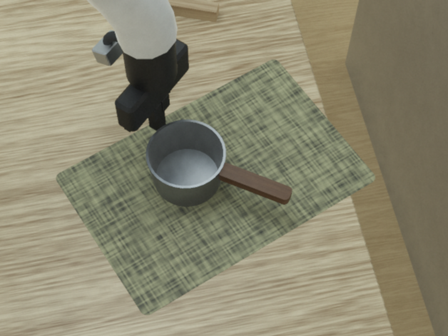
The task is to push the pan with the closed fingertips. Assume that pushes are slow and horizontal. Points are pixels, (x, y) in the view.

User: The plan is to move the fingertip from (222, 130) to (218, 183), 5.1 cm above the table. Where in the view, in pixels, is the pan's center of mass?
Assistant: (191, 169)

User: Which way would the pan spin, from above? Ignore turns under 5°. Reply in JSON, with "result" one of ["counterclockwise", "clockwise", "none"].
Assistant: {"result": "clockwise"}
